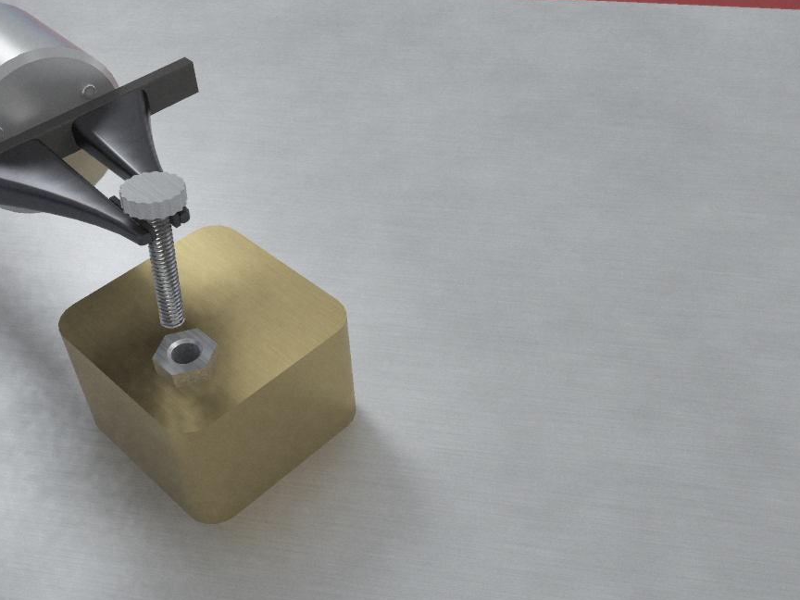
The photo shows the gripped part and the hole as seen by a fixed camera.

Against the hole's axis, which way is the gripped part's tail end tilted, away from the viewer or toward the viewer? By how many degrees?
away, 7°

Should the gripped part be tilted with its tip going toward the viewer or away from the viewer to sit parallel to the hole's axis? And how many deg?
away, 7°

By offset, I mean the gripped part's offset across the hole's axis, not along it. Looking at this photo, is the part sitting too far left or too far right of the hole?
It's sitting too far left.

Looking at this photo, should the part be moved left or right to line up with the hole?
It should be moved right.

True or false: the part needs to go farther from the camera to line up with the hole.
False

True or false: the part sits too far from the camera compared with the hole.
True
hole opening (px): (184, 351)
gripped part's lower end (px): (172, 321)
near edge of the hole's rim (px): (187, 361)
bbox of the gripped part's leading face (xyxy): [160, 314, 184, 328]
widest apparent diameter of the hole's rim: 30 px
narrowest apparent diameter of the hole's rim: 20 px
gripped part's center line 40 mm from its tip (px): (156, 214)
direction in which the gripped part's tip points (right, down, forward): [0.00, 0.81, 0.59]
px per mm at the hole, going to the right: 3.1

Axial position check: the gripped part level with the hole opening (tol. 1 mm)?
no
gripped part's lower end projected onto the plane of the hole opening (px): (179, 346)
